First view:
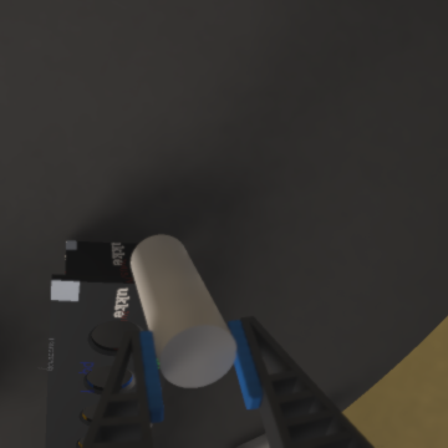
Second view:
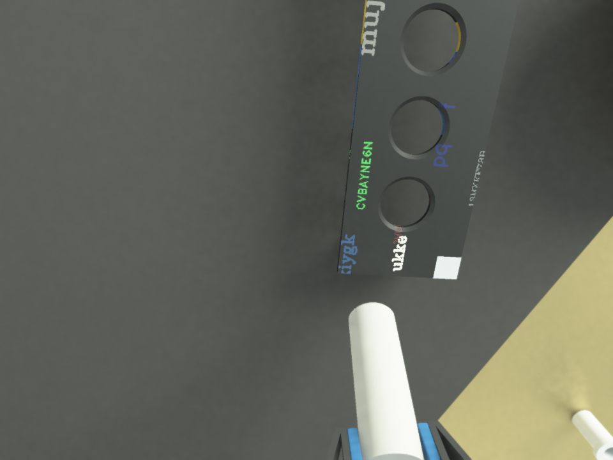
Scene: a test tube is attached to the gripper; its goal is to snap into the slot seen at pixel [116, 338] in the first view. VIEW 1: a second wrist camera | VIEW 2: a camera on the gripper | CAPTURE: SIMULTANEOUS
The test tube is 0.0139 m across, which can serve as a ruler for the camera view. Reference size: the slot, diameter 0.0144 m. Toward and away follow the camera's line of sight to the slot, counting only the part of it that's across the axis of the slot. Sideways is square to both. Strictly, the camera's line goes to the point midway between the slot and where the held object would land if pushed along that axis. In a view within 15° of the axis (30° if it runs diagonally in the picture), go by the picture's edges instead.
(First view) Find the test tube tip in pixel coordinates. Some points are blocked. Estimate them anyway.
(158, 259)
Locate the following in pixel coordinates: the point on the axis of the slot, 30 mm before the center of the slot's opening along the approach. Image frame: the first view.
(122, 425)
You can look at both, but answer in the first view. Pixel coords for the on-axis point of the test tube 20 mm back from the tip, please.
(174, 297)
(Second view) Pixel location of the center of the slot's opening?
(406, 205)
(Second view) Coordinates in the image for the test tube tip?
(370, 316)
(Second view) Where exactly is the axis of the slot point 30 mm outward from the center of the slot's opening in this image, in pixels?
(442, 246)
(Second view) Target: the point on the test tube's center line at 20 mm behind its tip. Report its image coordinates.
(379, 374)
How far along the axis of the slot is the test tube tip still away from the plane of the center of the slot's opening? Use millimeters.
4 mm
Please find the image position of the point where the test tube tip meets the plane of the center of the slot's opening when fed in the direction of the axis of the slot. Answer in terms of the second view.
(368, 309)
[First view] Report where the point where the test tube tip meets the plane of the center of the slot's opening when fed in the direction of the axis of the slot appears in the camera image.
(156, 249)
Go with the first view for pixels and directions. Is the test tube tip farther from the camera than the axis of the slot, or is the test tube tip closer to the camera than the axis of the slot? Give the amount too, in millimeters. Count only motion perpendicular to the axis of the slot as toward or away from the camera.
33 mm closer
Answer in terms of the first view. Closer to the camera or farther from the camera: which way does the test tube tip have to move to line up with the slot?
Farther
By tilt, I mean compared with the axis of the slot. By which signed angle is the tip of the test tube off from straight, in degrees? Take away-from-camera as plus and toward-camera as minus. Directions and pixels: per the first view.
+16°
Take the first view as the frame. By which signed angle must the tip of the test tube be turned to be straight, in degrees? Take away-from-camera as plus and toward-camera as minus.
-16°
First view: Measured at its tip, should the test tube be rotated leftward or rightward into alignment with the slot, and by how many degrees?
Rightward, 4°
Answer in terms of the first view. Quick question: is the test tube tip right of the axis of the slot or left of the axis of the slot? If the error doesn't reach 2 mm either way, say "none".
Right
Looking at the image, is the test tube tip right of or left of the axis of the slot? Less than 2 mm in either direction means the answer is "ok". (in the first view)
Right
